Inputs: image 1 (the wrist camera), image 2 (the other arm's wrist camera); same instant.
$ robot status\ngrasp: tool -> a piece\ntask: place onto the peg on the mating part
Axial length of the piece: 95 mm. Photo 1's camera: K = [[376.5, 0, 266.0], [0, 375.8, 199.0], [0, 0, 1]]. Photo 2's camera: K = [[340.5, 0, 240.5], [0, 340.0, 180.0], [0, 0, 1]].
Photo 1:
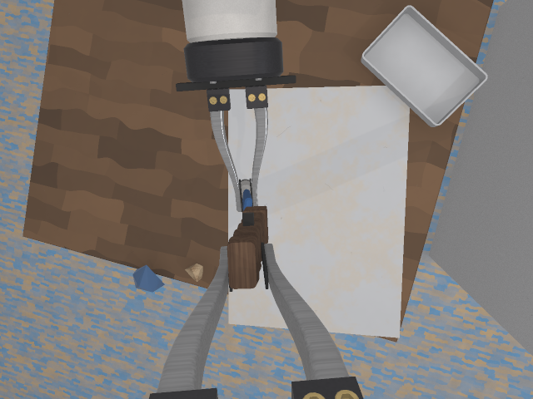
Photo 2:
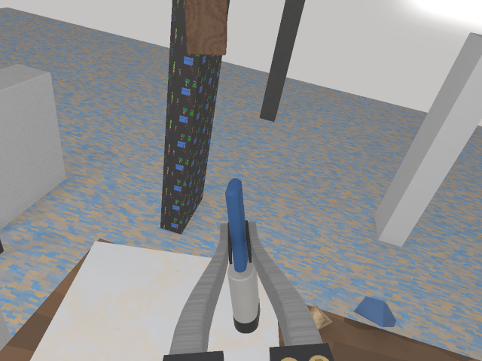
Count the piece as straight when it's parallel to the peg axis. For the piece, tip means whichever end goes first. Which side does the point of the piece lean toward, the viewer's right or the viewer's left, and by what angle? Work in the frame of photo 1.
The viewer's right, 7.0°

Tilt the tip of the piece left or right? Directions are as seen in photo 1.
Left

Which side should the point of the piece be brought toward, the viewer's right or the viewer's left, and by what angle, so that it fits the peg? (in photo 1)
The viewer's left, 7.0°

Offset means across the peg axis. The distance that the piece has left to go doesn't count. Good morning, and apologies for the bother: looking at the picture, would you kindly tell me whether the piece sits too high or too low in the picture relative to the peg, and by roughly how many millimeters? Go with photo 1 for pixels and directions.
Too high, by 1 mm

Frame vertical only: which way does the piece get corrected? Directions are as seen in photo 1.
Toward the bottom

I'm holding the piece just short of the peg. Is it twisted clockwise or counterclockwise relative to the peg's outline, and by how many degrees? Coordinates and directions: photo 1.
Counterclockwise, 9.8 degrees.

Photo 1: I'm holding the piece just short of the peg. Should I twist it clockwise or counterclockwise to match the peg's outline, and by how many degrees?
Clockwise, 9.8 degrees.

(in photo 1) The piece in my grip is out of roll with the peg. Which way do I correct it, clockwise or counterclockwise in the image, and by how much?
Clockwise, by 9.8°.

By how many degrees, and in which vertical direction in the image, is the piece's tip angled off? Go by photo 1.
3.4° down

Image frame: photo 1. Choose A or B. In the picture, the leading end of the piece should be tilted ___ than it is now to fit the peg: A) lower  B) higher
B

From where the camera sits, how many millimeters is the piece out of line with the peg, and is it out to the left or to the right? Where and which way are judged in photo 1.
4 mm, to the right
